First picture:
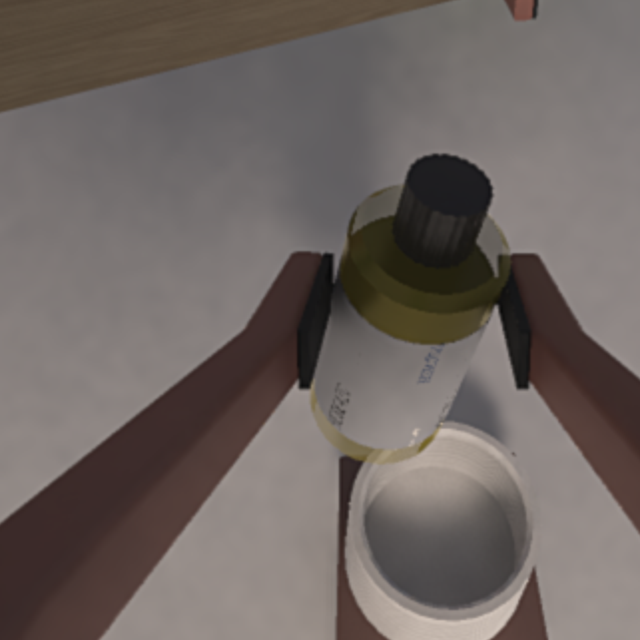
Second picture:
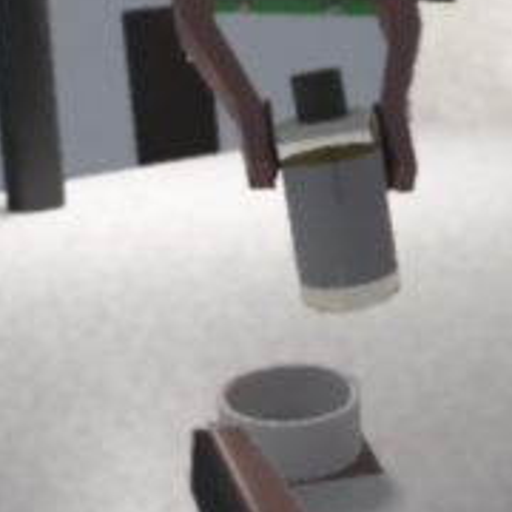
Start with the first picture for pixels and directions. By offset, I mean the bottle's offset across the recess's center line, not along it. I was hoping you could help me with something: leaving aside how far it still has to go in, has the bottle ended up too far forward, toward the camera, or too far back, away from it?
back

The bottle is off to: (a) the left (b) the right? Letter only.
a

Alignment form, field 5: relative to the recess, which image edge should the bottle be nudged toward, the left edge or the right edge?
Right edge

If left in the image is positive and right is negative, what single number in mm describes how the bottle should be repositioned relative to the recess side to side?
-19.1 mm

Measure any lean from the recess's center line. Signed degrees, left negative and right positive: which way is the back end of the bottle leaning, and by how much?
+6°
